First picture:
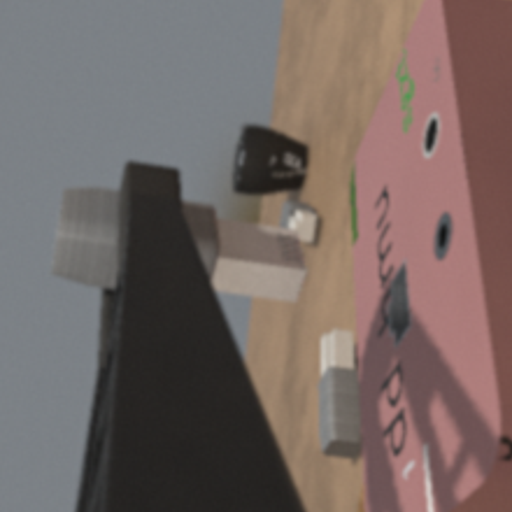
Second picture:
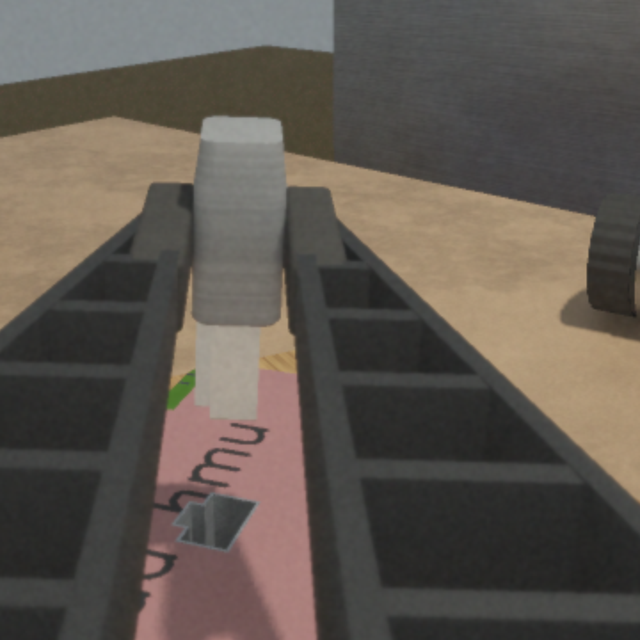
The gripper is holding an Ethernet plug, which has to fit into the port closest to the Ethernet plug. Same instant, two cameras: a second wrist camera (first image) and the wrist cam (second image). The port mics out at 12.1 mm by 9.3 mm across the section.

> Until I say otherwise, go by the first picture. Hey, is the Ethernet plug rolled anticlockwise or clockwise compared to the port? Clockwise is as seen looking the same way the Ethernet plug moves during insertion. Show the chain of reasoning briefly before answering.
Across its tip, its midline runs from [290, 286] to [304, 244]
Matched to the port, that would run from [289, 279] to [305, 251]
So it's rolled about 21° anticlockwise
=> Anticlockwise
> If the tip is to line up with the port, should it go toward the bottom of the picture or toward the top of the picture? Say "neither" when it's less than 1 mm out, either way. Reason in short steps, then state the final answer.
Tip at [297, 265], port at [400, 303]
Gap along the axis ≈ 17.6 mm
Pushed straight in, it lands at [401, 279]
Its miss has a component of 23.7 px toward the top of the picture
Scale that way ≈ 5.98 px/mm
Offset = 23.7 / 5.98 = 4.0 mm
=> Down
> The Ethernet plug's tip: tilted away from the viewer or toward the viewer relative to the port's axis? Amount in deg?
5° away
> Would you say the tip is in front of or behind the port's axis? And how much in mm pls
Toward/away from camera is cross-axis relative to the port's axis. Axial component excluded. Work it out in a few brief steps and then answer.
The first picture: tip at [297, 265], port at [400, 303]
The second picture: tip at [233, 399], port at [219, 521]
Let g be the gap along the axis, d the offset away from the first picture's camera, and s the offset downward in the first picture
s ≈ -4.0 mm
In the first picture it looks 17.2 mm out along the axis: 0.95 g + 0.3 d = 17.2
In the second picture it looks 2.7 mm across the axis (right is positive): -0.53 d - 0.85 s = 2.7
Solving: g = 17.7 mm, d = 1.3 mm
=> 1.3 mm behind
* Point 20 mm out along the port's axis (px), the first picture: [281, 287]
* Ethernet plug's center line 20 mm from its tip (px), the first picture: [180, 248]
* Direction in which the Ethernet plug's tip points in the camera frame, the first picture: [0.98, 0.15, 0.10]
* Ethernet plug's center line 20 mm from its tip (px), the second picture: [237, 271]
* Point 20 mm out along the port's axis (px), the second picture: [215, 395]
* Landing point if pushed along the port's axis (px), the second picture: [236, 507]
